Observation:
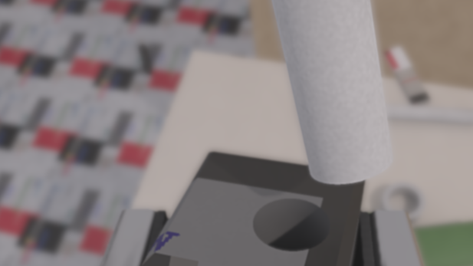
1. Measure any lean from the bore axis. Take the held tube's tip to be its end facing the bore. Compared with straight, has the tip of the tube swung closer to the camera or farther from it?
closer

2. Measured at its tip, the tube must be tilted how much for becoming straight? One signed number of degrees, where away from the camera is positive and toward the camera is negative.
+11.5°

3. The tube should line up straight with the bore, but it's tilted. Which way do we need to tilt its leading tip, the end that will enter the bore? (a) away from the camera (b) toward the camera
a

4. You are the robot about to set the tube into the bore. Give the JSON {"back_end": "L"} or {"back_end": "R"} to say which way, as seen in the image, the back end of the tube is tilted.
{"back_end": "L"}

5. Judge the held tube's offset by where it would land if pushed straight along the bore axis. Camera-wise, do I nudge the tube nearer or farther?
nearer

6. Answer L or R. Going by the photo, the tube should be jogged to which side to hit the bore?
L

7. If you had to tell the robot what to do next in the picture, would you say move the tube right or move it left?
I'd say move it left.
